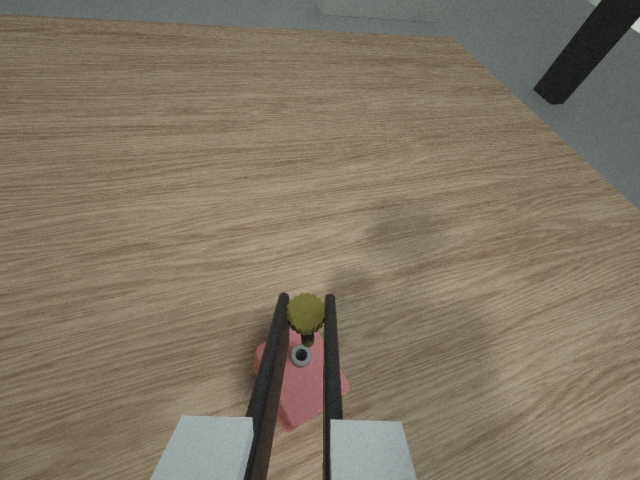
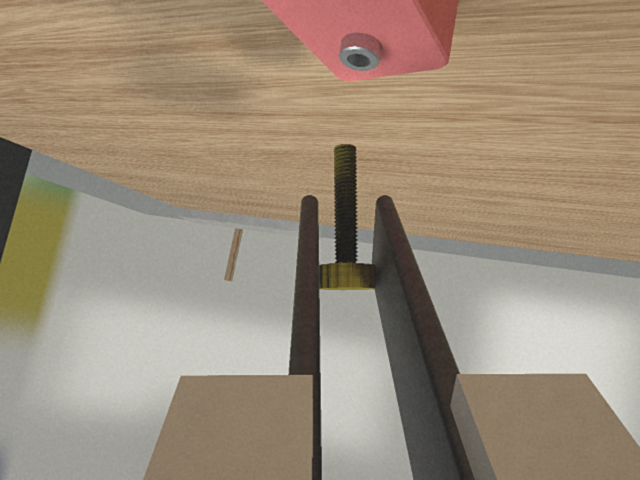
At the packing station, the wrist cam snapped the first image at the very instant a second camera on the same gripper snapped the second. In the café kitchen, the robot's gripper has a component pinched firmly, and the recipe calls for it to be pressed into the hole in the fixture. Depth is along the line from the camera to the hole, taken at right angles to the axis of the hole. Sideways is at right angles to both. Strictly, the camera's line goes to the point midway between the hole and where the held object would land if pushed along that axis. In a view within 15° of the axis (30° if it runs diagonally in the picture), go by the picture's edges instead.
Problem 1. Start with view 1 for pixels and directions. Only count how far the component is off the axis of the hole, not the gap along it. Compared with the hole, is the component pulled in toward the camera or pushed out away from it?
Pulled in

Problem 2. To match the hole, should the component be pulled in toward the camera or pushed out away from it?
Pushed out

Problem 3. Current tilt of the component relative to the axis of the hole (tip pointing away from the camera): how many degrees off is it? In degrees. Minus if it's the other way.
6

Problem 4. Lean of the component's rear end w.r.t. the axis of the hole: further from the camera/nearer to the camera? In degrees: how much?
6° nearer

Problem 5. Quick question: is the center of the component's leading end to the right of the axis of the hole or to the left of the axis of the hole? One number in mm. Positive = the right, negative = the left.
0

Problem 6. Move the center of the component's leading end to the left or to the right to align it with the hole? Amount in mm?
0 mm

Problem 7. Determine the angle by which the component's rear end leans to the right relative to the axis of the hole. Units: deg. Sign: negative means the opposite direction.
-9

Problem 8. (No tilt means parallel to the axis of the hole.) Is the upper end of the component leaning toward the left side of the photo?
Yes
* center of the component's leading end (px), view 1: (307, 341)
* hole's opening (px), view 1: (301, 354)
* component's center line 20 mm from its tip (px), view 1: (306, 325)
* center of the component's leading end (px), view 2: (345, 147)
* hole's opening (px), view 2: (358, 60)
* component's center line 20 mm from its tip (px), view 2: (346, 225)
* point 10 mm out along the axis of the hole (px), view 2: (352, 96)
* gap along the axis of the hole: 24 mm
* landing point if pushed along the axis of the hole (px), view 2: (361, 59)
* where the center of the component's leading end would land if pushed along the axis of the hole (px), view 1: (299, 356)

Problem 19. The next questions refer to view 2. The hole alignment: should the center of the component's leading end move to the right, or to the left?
left
